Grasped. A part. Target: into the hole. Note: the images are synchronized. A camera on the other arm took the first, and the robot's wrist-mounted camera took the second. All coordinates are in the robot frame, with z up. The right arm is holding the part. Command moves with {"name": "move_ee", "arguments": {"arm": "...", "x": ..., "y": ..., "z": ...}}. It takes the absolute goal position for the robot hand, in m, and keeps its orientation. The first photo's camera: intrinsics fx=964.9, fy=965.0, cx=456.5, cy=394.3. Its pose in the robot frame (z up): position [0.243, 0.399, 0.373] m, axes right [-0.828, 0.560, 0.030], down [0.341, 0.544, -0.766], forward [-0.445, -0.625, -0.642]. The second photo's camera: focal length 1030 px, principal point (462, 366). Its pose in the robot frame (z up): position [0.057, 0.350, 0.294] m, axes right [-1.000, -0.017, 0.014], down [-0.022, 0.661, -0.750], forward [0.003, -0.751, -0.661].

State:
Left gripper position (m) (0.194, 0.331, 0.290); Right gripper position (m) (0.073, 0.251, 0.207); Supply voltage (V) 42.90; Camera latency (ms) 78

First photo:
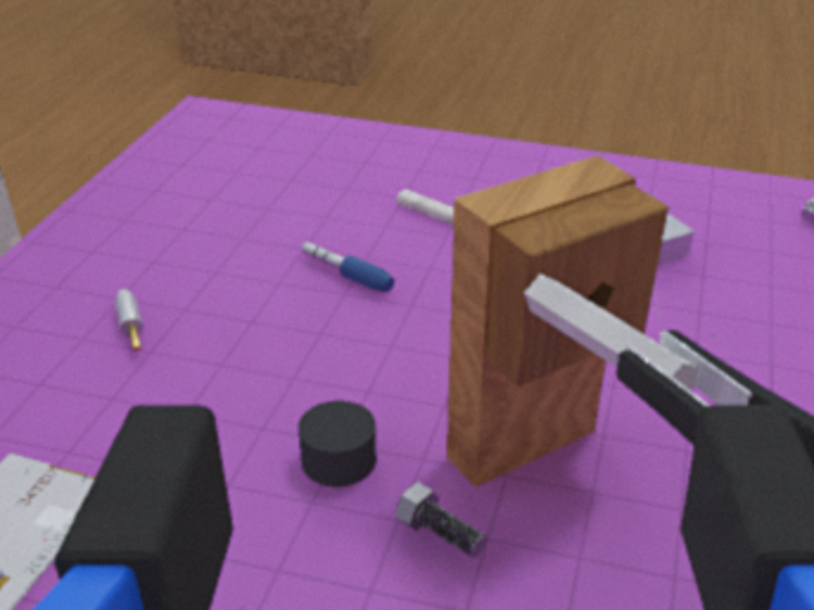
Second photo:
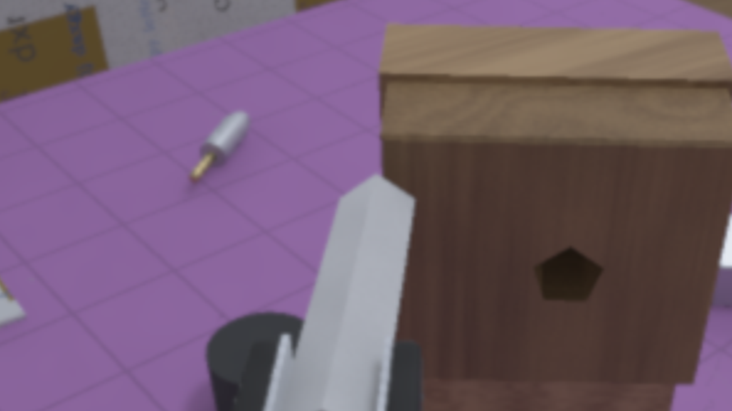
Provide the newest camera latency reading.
78 ms
